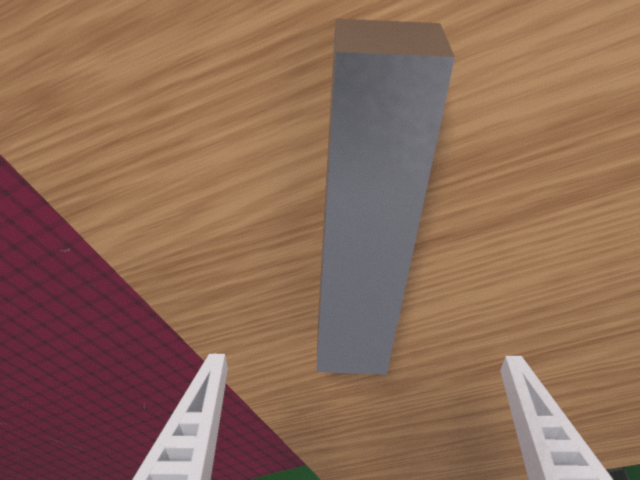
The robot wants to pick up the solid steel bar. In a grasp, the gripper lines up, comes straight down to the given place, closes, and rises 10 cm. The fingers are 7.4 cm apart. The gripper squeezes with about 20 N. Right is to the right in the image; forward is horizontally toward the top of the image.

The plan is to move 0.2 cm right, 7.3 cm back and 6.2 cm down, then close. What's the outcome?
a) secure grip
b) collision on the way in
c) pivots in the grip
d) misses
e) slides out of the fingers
c

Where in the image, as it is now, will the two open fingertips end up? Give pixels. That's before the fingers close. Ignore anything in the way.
(271, 341) and (436, 342)

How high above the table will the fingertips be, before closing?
0.8 cm

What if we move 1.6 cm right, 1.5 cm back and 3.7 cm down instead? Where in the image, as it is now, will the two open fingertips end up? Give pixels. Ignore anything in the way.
(293, 296) and (511, 297)

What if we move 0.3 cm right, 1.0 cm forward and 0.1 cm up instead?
(231, 341) and (523, 343)

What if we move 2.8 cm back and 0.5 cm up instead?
(235, 432) and (485, 435)

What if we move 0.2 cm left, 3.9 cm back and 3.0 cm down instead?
(244, 356) and (450, 357)
